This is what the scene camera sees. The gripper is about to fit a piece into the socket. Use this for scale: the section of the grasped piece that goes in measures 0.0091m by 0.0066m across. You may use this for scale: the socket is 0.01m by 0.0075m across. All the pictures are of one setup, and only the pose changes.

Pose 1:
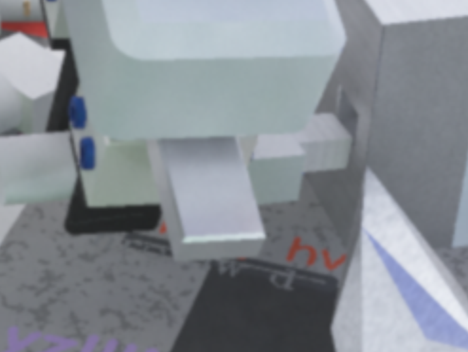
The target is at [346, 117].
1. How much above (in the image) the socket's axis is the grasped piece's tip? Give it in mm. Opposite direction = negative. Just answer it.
-4
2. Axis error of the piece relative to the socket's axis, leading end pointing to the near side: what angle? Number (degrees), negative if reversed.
-6
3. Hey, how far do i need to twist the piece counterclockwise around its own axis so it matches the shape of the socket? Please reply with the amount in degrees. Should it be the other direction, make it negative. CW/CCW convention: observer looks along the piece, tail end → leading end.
-2
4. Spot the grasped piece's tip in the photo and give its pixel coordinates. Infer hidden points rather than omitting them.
[339, 140]
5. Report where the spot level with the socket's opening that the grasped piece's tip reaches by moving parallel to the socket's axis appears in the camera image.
[343, 139]

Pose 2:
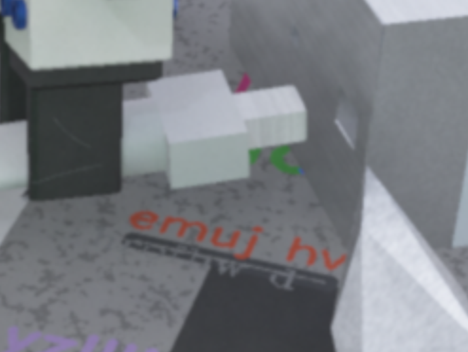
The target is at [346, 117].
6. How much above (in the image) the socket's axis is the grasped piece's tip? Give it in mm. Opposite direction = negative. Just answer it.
2
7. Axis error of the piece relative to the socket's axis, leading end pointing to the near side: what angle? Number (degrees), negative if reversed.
6
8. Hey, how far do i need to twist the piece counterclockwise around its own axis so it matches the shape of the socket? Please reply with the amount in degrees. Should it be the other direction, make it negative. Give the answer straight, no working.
-1
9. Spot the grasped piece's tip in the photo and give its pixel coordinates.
[300, 112]
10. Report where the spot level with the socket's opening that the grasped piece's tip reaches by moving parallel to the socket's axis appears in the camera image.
[338, 108]

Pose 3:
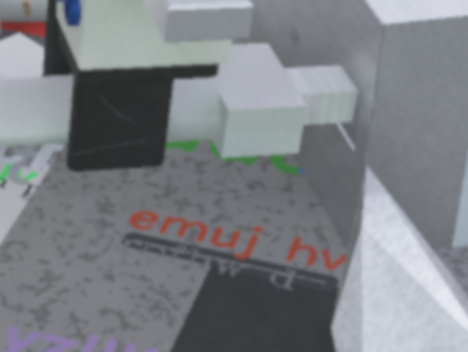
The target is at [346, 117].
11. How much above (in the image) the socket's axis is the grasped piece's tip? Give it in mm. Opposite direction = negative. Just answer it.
4
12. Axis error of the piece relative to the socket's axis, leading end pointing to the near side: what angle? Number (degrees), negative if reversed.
-3
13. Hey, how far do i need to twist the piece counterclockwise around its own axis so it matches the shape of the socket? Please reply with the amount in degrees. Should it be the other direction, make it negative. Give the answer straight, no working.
0
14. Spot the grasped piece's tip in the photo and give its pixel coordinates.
[346, 93]
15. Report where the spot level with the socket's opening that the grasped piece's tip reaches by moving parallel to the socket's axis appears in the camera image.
[349, 93]

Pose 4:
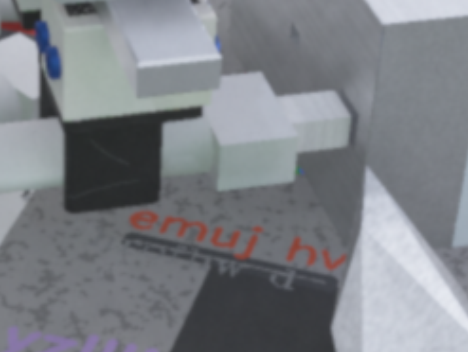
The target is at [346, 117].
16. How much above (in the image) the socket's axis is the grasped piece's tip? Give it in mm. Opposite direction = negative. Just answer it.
0
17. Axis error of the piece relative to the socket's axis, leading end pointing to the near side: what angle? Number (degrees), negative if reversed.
0
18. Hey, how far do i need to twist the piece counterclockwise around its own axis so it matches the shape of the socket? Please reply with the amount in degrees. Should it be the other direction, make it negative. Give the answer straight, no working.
0
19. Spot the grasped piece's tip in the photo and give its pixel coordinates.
[341, 118]
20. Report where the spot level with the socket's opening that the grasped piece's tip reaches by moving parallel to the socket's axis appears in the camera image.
[346, 117]

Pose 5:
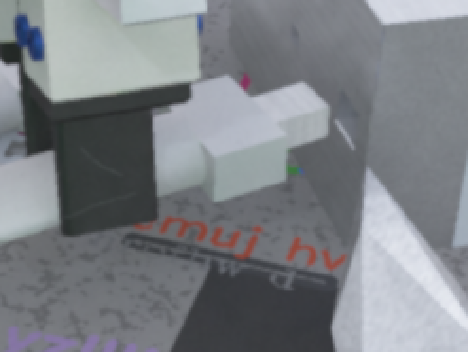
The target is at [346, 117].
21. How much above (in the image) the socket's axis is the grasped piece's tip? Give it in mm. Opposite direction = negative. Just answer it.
2
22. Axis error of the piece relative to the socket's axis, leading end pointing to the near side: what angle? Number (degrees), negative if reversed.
-8
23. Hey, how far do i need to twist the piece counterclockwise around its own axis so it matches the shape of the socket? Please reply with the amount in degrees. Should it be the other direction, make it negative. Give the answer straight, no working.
0
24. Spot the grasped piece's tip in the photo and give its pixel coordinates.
[316, 108]
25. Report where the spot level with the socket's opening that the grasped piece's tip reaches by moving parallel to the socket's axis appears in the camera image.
[346, 105]

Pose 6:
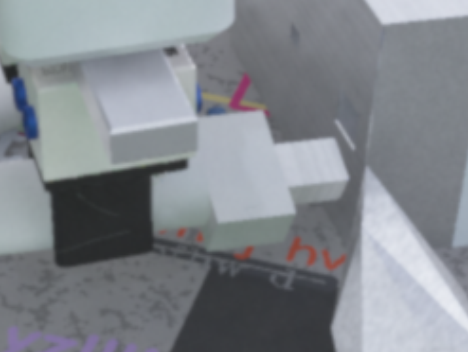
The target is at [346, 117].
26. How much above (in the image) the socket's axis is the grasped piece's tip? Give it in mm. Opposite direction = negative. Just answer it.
-9
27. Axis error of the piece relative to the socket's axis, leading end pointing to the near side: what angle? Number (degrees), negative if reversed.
-2
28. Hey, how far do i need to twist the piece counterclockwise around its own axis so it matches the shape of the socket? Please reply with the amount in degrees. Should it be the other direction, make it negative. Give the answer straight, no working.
23
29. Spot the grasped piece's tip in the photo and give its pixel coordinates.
[337, 168]
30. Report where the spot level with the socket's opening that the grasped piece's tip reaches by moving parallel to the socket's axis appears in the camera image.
[362, 165]

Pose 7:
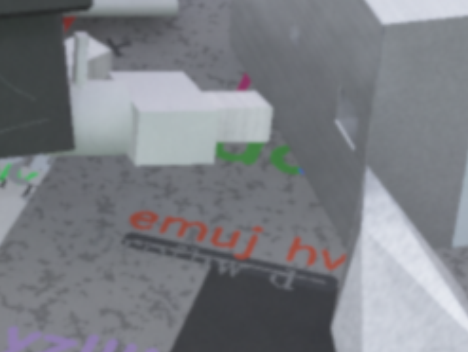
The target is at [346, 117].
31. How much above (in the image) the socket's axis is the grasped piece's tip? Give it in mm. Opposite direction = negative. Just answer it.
2
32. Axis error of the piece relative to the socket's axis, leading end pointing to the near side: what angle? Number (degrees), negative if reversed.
-3
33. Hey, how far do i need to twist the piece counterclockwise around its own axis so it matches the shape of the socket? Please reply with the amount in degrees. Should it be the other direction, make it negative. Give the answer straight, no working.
-13
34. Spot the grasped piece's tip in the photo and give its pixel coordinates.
[262, 116]
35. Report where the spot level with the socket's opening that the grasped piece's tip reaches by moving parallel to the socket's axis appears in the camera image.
[345, 106]

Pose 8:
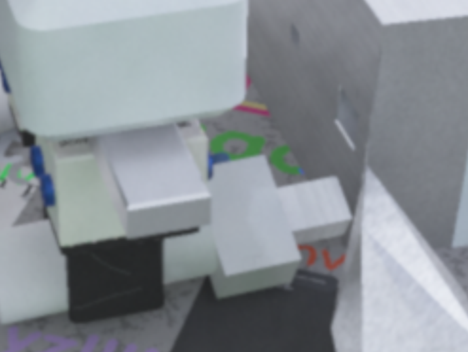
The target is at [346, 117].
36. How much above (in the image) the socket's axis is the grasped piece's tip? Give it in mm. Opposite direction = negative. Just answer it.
-16
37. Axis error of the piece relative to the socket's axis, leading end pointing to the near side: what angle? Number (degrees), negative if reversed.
0
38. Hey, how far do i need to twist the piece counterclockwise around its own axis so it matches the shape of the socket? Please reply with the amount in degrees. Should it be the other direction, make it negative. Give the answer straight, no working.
27
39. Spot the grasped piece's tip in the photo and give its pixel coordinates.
[340, 205]
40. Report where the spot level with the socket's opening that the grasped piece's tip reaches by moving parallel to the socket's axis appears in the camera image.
[354, 203]
